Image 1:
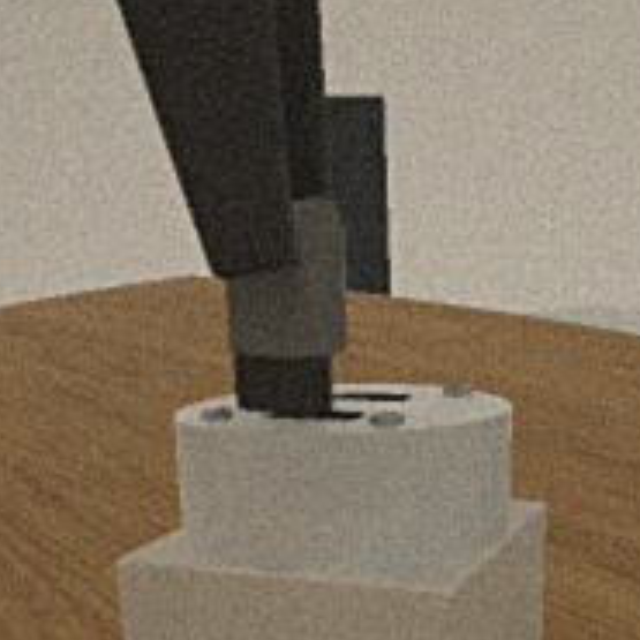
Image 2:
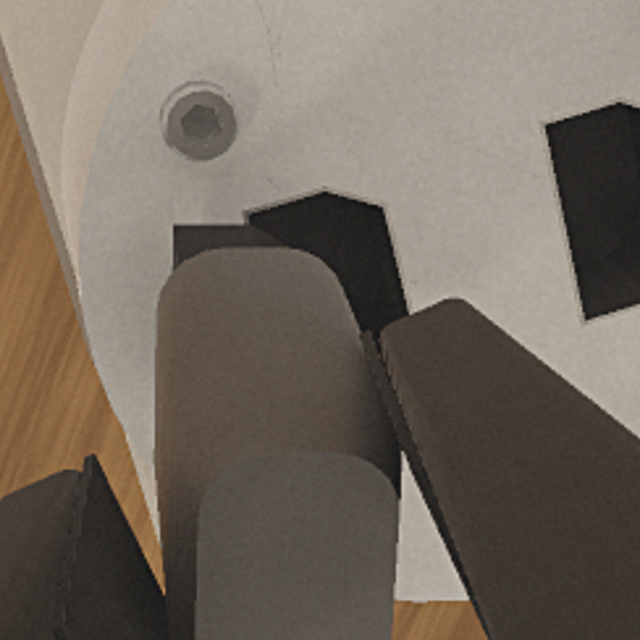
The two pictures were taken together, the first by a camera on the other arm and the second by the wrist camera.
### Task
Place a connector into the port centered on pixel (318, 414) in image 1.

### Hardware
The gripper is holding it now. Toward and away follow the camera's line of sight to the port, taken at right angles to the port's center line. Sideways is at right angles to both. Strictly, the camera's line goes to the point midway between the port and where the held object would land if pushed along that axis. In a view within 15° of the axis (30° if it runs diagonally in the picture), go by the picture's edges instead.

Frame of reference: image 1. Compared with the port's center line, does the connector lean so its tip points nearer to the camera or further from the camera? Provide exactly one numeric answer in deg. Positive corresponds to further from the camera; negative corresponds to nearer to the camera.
4
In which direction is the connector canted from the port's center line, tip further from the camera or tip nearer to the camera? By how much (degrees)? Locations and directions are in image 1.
further, 4°
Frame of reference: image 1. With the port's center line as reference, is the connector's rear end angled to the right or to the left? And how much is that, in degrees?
left, 1°
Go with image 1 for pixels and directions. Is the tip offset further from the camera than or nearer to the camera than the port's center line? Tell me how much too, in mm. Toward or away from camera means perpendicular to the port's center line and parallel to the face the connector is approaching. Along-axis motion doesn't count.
nearer, 8.3 mm
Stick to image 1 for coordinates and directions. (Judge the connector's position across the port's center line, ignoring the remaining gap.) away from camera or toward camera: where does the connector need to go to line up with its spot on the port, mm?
away from camera, 8.3 mm
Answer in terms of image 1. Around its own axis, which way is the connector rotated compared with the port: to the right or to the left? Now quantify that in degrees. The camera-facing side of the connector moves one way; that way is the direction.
left, 16°
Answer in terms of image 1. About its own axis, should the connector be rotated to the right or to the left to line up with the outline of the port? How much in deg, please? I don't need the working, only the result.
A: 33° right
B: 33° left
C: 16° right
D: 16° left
C
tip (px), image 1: [290, 408]
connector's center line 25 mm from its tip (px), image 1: [284, 286]
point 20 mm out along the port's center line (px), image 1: [316, 320]
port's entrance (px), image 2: [337, 295]
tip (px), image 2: [234, 324]
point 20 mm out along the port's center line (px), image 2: [394, 386]
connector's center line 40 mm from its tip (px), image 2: [292, 579]
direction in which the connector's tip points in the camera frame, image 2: [-0.09, -0.29, 0.95]
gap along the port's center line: 2.8 mm
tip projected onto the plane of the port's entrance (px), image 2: [229, 313]
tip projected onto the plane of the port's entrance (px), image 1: [291, 422]
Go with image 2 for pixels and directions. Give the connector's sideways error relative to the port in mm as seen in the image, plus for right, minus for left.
-9.4 mm
